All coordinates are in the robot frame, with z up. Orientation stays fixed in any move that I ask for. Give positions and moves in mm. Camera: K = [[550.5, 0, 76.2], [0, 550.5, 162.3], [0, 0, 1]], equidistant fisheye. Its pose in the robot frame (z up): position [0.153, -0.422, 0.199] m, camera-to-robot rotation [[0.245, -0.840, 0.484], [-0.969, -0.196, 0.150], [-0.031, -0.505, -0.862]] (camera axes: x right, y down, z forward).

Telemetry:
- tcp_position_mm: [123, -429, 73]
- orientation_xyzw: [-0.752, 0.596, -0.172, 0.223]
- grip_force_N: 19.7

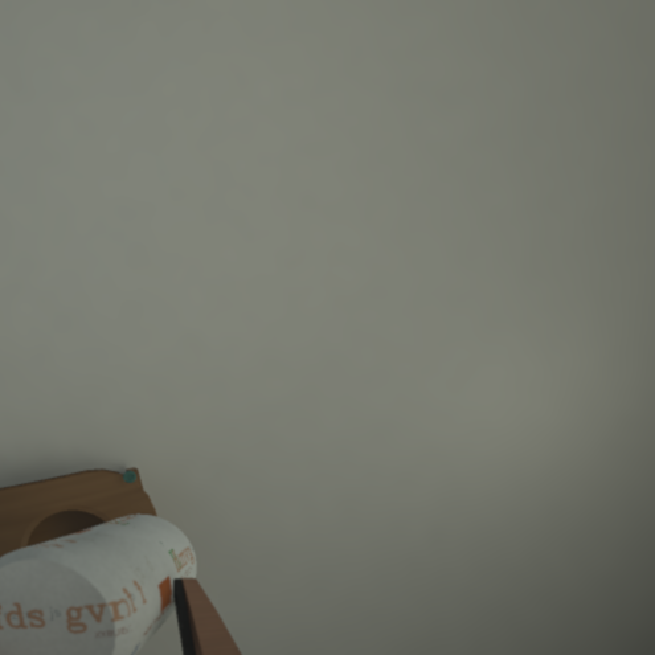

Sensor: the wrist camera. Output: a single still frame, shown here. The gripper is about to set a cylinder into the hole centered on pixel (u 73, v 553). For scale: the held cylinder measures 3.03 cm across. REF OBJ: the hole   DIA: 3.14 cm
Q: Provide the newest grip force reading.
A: 19.7 N
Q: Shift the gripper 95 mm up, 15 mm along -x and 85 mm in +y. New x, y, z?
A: [108, -344, 168]
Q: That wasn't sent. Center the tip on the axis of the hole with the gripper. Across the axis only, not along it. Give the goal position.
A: [115, -410, 73]
